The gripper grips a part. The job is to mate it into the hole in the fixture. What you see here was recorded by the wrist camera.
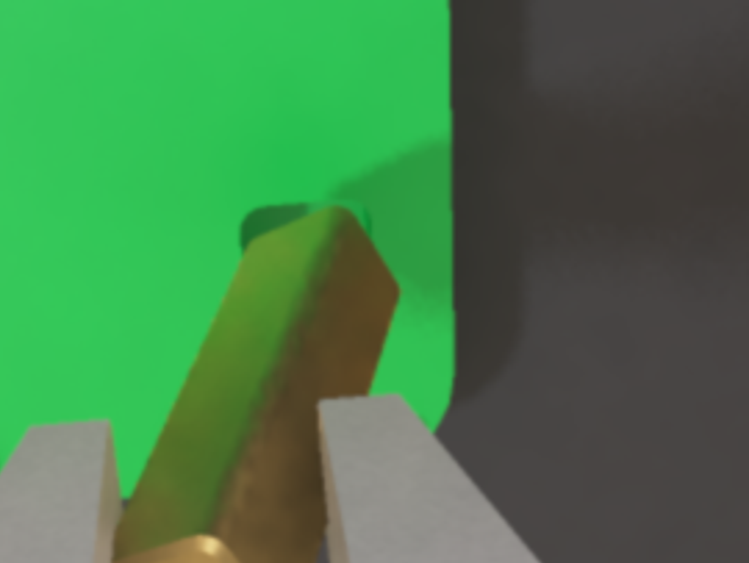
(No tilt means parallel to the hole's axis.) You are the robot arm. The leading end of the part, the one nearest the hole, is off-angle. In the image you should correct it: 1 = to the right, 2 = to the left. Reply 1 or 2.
2

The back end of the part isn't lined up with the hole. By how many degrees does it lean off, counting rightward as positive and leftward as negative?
-17°

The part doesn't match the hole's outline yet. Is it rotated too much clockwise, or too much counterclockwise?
It's rotated too much counterclockwise.

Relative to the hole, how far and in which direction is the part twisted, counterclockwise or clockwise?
It's twisted 27° counterclockwise.

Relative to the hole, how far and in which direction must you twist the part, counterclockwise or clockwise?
Twist it 27° clockwise.

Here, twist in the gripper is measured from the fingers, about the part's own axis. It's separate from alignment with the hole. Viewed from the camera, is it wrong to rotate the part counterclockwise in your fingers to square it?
Yes

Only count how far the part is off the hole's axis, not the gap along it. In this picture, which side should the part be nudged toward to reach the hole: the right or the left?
It should be nudged toward the left.

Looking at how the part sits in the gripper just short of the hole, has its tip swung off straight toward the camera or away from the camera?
Its tip has swung 8° toward the camera.

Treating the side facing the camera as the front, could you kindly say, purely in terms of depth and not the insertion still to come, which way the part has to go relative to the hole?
Toward the back

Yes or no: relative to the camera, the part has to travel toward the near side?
No

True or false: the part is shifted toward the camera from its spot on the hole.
True
